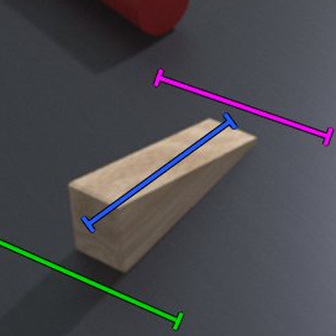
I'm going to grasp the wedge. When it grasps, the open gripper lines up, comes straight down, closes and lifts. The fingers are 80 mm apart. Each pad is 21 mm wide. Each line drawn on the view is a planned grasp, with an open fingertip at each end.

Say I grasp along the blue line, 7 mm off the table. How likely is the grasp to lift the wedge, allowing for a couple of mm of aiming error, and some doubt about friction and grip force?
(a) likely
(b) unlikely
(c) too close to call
b
